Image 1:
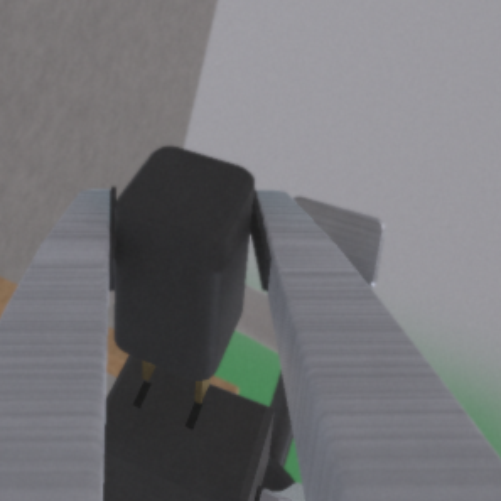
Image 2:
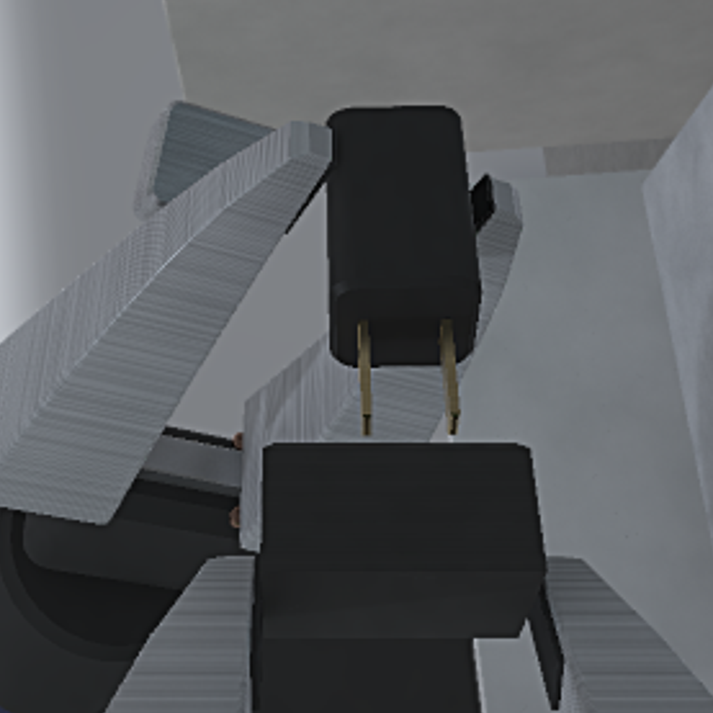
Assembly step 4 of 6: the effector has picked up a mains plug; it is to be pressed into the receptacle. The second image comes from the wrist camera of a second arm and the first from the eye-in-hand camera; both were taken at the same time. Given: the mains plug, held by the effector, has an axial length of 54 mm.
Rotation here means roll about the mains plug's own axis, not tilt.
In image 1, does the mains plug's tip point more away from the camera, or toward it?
Away

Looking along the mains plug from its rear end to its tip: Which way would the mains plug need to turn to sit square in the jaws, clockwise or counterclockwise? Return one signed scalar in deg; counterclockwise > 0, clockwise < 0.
+26.4

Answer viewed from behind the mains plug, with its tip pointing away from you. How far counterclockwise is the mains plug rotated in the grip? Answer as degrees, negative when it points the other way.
-26.4
